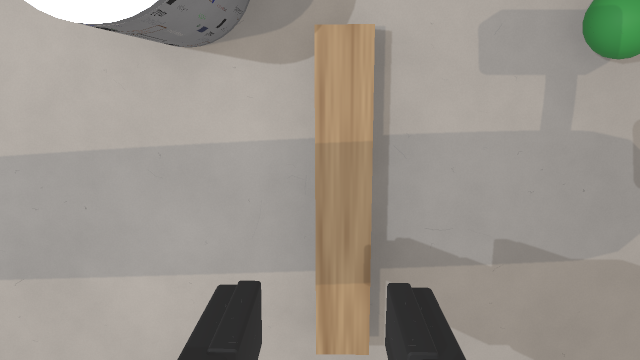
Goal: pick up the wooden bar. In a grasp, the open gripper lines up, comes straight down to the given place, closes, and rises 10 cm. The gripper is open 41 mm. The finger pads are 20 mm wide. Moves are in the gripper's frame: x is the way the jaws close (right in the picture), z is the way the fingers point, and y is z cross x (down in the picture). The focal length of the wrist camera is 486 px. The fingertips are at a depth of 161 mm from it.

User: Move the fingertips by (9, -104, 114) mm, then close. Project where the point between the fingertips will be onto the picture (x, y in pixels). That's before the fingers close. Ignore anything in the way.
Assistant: (345, 25)

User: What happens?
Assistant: It's held firmly, and lifts cleanly.

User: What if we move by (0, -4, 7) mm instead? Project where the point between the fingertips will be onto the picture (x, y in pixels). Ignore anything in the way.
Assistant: (324, 293)
